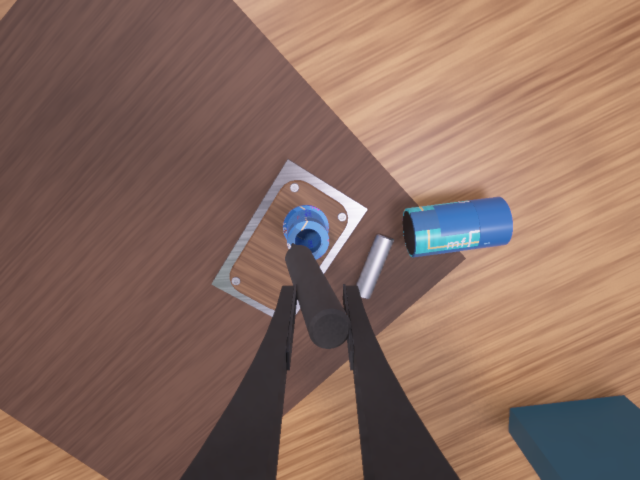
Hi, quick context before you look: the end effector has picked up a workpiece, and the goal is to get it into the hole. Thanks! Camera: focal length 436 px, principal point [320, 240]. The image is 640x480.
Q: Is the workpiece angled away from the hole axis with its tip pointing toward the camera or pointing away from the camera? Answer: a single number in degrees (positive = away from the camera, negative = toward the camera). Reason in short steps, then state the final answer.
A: If it were straight, the workpiece would be seen about 18° from end-on
It's seen about 16° from end-on
Its rear end leans 18 - 16 = 2° toward the camera, so its tip points away from the camera
Answer: 2

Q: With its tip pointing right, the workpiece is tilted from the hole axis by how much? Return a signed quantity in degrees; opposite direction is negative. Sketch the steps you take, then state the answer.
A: Tip at [292, 244]
50 mm back along its center line: [308, 279]
If it were straight, that would be at [294, 288]
The difference has a component of 14.5 px right
At about 2.87 px/mm, that's 14.5 / 2.87 = 5.1 mm
Its rear end leans asin(5.1 / 50) = 6° that way, so its tip points left
Answer: -6

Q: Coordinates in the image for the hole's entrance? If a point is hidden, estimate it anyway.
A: [308, 241]

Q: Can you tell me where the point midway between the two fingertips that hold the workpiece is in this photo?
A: [320, 291]

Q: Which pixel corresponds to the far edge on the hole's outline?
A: [309, 253]

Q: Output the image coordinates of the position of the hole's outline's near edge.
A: [306, 228]

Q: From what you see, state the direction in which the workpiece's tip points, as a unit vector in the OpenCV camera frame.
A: [-0.17, -0.24, 0.96]

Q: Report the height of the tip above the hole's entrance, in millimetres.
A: 5.1 mm

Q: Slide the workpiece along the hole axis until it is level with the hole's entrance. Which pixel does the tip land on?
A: [292, 241]

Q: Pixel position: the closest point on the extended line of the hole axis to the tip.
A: [308, 244]
